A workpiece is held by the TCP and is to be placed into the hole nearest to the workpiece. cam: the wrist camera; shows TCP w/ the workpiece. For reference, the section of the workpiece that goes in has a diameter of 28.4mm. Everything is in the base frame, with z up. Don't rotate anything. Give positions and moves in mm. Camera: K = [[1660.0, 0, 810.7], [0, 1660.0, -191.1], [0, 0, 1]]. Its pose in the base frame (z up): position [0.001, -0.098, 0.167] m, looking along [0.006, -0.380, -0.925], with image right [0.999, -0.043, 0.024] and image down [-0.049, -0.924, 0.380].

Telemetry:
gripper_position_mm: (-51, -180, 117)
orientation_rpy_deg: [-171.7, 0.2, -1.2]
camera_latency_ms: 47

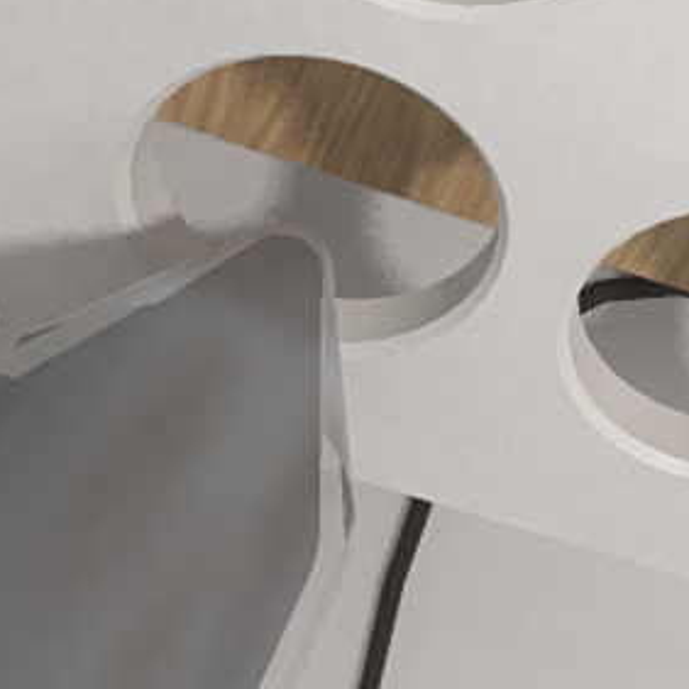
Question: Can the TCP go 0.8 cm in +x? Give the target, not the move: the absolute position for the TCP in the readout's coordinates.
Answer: (-43, -180, 117)
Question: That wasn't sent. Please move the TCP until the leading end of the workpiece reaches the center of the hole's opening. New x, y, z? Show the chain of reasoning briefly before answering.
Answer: Now at (-51, -180, 117)
Move by (1, 1, -4)
x: -51 + 1 = -50
y: -180 + 1 = -179
z: 117 - 4 = 113
=> (-50, -179, 113)
